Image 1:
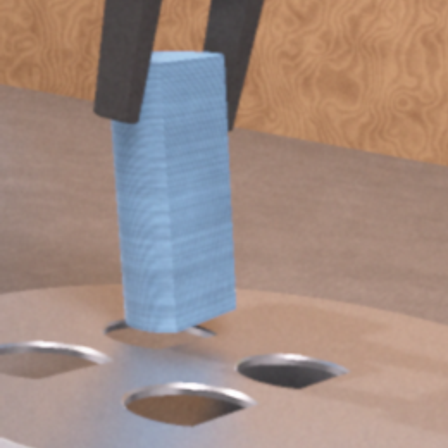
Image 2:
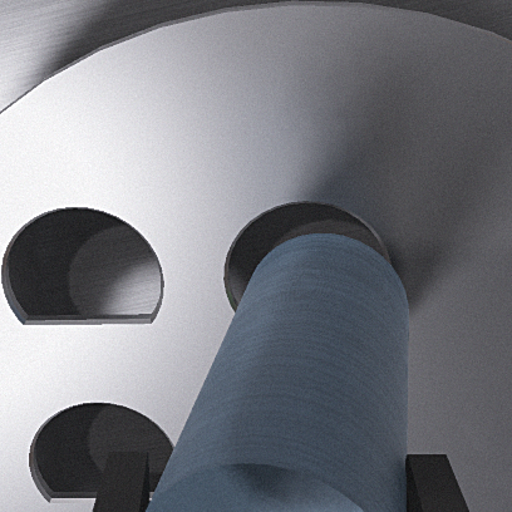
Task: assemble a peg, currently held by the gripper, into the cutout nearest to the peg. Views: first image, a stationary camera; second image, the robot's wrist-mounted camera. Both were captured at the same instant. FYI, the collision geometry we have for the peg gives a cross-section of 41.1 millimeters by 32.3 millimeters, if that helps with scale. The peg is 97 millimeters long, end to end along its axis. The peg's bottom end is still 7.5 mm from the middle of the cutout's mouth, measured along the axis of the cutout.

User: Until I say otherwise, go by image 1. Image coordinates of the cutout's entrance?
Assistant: (161, 333)
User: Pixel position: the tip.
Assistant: (182, 316)
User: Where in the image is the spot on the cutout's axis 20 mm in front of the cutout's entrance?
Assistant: (167, 282)
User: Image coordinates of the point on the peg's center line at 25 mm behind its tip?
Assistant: (178, 251)
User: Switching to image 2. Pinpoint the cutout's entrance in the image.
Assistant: (307, 278)
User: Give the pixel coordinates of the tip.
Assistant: (326, 310)
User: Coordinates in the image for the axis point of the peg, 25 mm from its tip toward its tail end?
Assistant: (315, 357)
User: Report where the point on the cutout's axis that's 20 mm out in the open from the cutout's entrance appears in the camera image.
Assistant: (309, 319)
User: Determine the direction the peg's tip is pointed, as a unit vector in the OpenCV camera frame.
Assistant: [0.20, -0.22, 0.96]
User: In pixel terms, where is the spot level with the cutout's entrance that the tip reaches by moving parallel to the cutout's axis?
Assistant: (324, 295)
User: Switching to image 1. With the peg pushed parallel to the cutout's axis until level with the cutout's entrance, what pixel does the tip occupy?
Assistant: (180, 335)
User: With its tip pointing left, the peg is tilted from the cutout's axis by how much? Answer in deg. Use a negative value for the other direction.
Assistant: -10
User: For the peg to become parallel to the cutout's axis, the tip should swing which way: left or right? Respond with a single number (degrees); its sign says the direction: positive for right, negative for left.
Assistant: -10
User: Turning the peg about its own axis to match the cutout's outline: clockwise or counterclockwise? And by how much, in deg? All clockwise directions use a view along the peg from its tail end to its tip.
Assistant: counterclockwise, 3°
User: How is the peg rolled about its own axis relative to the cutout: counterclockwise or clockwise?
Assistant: clockwise
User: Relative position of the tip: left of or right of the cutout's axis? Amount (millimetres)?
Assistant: right, 6.8 mm
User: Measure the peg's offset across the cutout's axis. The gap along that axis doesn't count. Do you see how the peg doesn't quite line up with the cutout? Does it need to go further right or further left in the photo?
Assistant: It needs to go further left.
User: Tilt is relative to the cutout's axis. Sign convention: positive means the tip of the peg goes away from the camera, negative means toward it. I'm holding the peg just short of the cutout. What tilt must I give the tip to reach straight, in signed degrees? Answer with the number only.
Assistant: -3
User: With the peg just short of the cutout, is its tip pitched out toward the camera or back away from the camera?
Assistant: Back away from the camera
